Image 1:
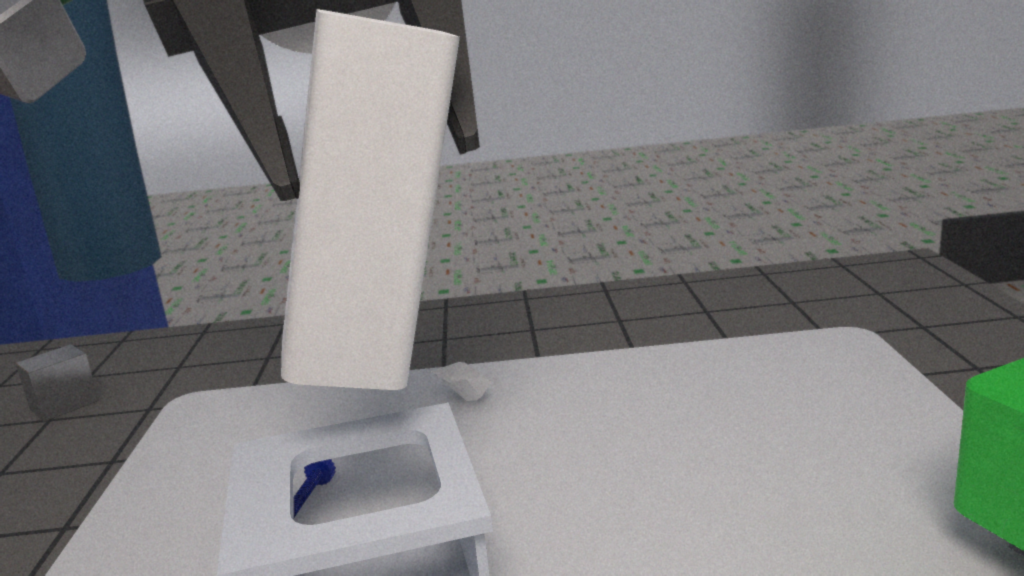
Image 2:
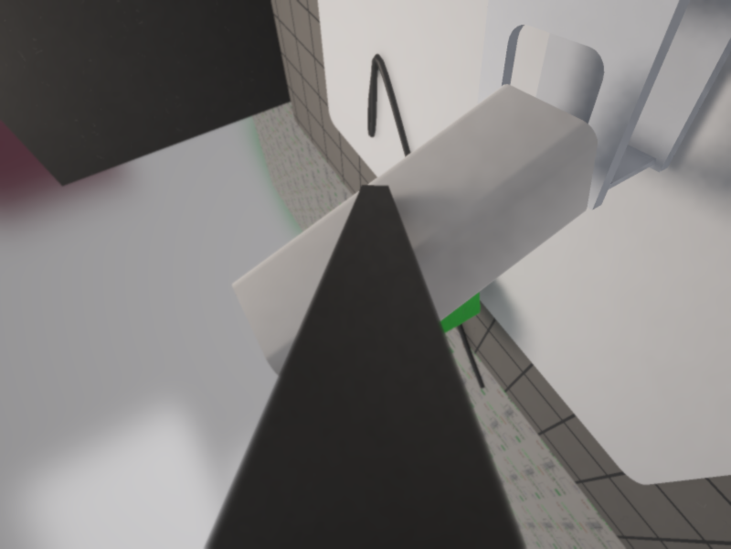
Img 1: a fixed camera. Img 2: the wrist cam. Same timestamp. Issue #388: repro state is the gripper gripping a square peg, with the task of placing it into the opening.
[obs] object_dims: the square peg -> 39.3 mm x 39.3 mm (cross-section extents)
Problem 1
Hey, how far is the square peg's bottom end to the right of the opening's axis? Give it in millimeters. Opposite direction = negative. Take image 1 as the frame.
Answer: 0
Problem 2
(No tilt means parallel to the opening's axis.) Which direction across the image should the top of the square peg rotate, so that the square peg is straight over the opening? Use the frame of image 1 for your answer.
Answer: Left
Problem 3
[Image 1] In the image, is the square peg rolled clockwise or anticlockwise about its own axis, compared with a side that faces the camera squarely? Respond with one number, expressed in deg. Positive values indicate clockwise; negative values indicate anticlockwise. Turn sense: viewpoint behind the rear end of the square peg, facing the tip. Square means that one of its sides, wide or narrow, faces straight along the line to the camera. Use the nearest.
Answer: -6
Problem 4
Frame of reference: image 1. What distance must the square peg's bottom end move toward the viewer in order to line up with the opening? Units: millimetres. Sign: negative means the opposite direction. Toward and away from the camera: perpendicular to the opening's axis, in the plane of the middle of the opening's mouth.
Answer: +27
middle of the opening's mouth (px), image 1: x=363, y=473
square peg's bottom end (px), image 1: x=342, y=361
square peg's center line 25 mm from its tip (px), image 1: x=352, y=290
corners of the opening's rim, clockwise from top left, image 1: x=290, y=452, x=423, y=426, x=445, y=497, x=289, y=530
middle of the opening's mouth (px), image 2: x=542, y=97
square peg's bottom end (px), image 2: x=543, y=150
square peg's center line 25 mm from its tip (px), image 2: x=484, y=194
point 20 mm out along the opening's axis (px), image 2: x=503, y=114
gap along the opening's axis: 27 mm
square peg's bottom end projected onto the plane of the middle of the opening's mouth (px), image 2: x=600, y=122
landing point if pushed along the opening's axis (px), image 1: x=355, y=433
